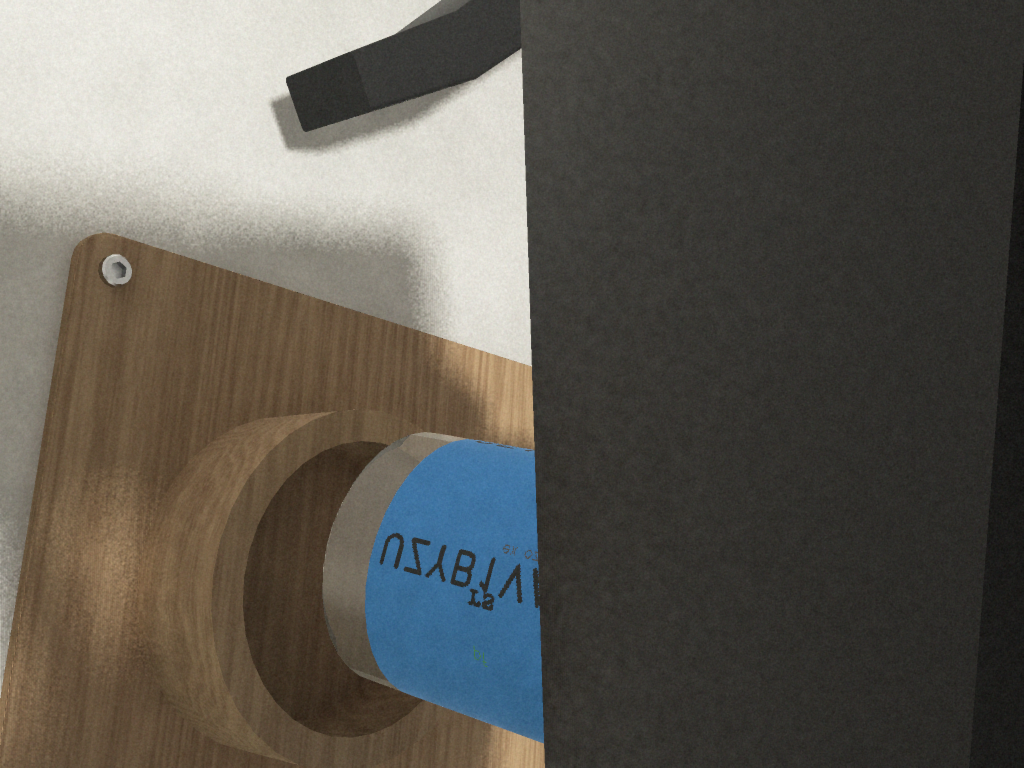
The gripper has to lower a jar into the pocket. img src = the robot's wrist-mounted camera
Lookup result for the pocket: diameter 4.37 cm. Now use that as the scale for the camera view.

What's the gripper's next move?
Tilt the jar's rear end 9 degrees up in the image and 9 degrees toward the camera, pivoting on its leading end. Shift the jar 5.0 mm down in the image and 3.5 mm away from the camera. Then push it straight in.
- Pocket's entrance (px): [366, 586]
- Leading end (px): [402, 553]
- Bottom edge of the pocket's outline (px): [353, 736]
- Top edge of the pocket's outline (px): [379, 442]
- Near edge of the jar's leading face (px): [325, 549]
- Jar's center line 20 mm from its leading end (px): [517, 584]
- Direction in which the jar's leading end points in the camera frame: [-0.82, -0.11, 0.57]
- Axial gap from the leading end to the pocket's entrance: 11.1 mm
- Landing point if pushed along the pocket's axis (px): [351, 551]
